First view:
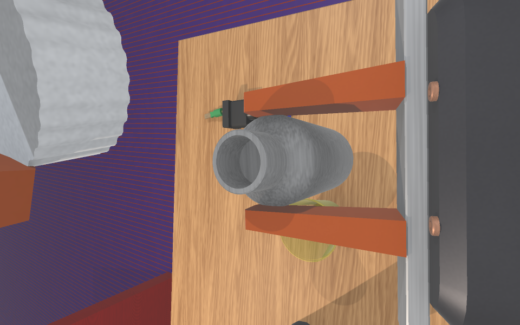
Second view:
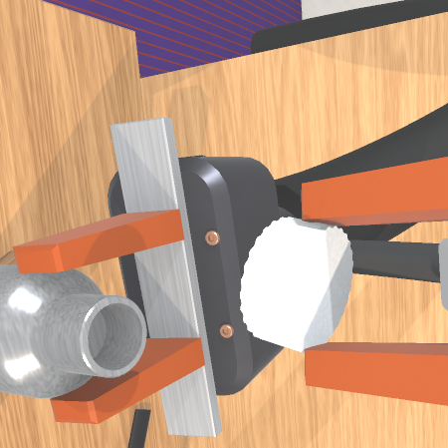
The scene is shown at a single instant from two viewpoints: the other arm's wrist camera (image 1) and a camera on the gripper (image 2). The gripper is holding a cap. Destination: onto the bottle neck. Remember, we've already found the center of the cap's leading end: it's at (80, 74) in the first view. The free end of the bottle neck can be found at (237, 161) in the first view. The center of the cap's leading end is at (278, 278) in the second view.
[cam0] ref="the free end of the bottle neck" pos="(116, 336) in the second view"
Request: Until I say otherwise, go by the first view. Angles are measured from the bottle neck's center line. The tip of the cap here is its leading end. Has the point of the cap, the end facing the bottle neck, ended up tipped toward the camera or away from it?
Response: Toward the camera

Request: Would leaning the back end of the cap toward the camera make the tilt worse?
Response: No

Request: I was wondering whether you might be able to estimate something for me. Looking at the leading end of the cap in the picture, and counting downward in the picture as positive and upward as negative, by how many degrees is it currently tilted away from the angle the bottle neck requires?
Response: -11.6°

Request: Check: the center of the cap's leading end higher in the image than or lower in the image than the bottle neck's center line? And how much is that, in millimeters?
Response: 16 mm higher

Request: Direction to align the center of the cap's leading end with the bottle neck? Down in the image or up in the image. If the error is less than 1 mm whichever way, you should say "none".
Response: down

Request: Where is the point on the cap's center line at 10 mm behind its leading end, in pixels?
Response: (2, 72)

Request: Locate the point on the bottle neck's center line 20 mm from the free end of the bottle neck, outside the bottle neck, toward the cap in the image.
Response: (193, 163)

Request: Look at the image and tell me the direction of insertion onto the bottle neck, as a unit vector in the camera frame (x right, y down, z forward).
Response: [0.50, -0.02, 0.87]

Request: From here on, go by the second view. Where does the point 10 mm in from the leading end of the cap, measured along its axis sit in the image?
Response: (319, 289)

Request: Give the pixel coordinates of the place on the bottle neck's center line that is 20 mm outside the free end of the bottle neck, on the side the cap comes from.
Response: (176, 341)

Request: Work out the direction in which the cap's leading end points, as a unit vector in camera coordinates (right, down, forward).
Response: [-0.88, -0.23, 0.42]

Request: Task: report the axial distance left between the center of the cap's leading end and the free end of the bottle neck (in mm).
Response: 49

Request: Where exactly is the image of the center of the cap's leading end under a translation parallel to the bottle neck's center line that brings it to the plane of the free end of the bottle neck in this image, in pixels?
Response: (114, 276)

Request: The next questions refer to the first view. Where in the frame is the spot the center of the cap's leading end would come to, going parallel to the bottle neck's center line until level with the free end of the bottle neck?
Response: (243, 113)

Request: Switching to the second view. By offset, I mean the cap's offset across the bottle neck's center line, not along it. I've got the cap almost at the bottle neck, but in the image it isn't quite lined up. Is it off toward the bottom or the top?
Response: top

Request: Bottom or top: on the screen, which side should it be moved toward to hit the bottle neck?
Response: bottom
